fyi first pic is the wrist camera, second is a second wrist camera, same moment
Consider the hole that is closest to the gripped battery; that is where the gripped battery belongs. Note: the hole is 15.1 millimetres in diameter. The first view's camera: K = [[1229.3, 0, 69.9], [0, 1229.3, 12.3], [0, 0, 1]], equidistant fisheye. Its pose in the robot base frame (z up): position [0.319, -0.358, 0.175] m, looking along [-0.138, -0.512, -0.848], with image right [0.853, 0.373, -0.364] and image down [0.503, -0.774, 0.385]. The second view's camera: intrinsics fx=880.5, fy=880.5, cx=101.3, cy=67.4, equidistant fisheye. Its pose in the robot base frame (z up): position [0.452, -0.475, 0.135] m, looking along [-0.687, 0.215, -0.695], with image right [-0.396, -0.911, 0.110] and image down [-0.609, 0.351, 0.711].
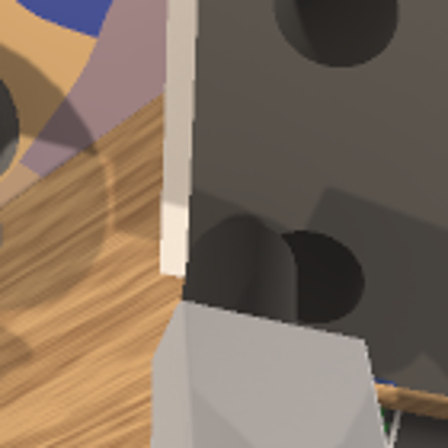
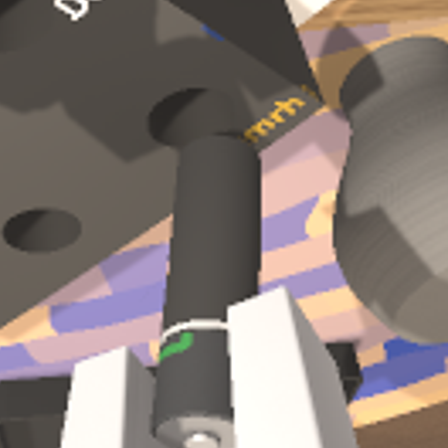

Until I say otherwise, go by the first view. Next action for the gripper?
Tilt the gripped battery's rear end 10° left and 10° away from the camera, pivoting on its tip. Move the gripped battery 8.9 mm right. Then slide it straight in.
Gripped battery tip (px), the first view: (241,267)
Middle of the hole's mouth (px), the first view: (308,278)
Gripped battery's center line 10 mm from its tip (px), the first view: (237,306)
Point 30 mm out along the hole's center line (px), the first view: (253,425)
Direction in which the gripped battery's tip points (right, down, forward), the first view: [0.16, -0.29, 0.94]
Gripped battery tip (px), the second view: (219,162)
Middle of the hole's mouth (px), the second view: (192,118)
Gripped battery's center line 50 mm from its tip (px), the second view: (202,437)
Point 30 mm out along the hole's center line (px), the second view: (228,274)
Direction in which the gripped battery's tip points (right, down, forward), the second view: [0.13, -0.68, 0.72]
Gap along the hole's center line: 3.8 mm
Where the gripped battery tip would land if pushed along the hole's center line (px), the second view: (215,145)
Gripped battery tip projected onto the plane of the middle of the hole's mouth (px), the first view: (248,252)
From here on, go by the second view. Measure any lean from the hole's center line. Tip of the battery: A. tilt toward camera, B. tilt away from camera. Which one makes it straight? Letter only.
A
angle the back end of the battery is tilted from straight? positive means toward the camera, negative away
+6°
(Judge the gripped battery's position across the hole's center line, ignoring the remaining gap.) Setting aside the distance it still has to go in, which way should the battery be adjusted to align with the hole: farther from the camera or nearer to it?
Nearer
